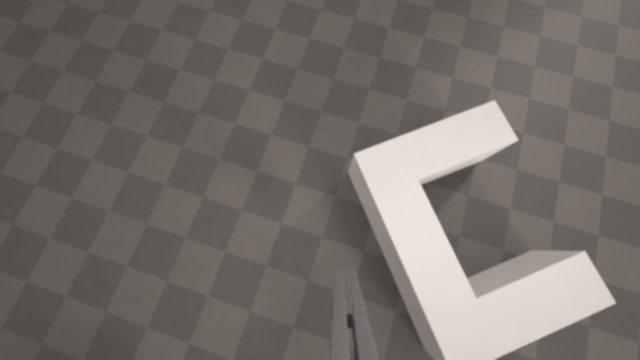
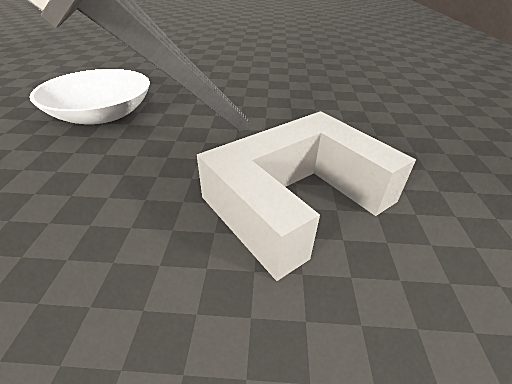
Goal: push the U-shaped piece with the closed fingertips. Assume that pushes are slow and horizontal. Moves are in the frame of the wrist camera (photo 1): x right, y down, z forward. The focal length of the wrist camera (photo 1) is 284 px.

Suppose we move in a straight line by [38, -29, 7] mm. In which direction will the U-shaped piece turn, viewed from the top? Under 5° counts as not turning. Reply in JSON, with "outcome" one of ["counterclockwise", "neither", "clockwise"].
{"outcome": "clockwise"}
